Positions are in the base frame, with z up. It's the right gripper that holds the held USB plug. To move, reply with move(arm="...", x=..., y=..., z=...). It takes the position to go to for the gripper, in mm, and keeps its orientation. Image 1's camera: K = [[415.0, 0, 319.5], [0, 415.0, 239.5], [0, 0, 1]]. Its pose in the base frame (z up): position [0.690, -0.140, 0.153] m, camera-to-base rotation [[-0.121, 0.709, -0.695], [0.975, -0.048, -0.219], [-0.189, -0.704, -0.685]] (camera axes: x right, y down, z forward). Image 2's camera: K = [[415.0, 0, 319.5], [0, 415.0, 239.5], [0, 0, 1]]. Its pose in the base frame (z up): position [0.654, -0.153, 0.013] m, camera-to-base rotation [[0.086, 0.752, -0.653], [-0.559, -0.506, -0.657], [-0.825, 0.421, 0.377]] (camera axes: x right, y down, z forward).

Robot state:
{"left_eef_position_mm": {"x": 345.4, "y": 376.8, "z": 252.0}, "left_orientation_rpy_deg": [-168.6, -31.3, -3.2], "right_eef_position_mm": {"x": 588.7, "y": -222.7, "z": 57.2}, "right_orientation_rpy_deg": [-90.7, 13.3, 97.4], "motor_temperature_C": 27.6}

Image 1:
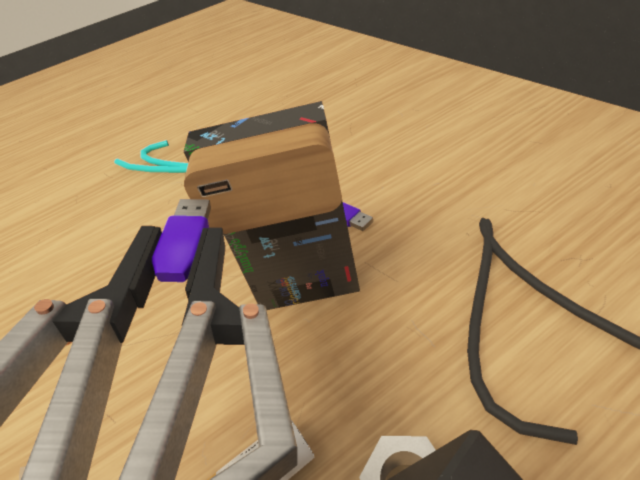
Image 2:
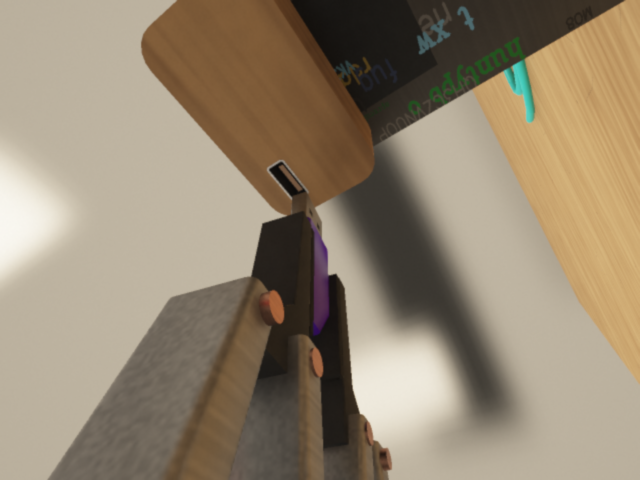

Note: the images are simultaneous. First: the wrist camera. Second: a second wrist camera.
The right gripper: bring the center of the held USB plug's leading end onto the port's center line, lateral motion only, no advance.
move(arm="right", x=586.9, y=-214.7, z=58.7)
